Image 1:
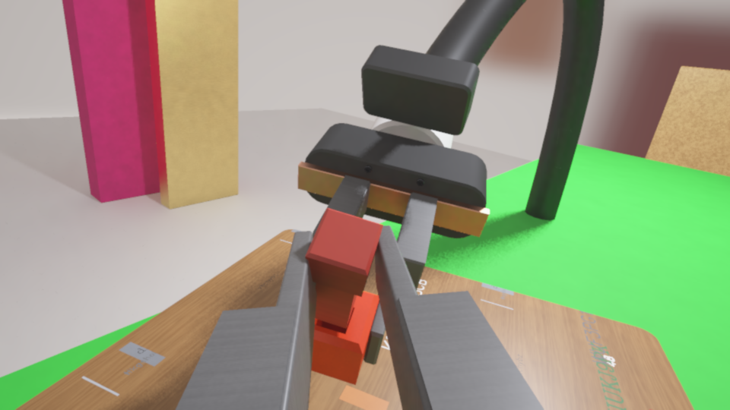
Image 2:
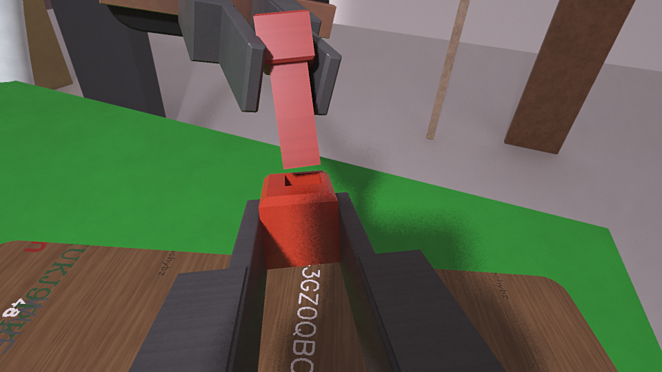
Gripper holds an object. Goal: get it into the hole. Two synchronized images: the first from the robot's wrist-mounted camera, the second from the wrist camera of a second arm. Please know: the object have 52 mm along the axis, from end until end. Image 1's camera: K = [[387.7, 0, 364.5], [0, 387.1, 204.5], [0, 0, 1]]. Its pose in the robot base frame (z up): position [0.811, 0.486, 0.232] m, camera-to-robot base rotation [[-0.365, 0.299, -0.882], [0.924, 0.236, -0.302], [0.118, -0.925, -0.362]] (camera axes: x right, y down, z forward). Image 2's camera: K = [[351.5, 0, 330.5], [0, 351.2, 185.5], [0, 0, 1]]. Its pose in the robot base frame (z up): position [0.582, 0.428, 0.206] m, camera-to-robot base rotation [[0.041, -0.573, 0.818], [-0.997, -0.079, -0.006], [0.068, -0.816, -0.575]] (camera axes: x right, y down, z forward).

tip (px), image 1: x=335, y=308
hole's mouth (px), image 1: x=334, y=315
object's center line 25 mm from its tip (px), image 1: x=340, y=279
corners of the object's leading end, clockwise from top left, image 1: x=325, y=288, x=356, y=298, x=346, y=328, x=314, y=318
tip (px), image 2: x=301, y=166
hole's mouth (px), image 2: x=302, y=178
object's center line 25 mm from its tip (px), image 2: x=292, y=97
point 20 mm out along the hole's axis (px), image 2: x=298, y=125
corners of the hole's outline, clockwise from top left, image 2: x=284, y=174, x=319, y=172, x=322, y=183, x=284, y=186
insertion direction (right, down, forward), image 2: [0.04, 0.94, 0.34]
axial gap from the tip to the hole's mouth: 4.9 mm
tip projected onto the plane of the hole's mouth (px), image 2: x=302, y=178
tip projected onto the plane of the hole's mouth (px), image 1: x=334, y=315
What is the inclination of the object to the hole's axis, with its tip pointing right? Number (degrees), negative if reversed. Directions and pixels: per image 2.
4
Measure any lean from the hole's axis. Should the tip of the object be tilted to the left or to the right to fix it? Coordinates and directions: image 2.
The tip should be tilted to the left.
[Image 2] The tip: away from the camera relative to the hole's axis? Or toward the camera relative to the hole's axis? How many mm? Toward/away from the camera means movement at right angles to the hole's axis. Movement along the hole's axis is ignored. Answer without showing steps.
0.1 mm toward
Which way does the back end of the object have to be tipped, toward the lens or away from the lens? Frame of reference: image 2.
Toward the lens
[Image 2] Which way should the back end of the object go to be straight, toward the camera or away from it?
Toward the camera, by 14°.
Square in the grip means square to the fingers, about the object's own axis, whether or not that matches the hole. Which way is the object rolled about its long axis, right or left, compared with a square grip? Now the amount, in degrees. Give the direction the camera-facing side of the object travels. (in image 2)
21° left
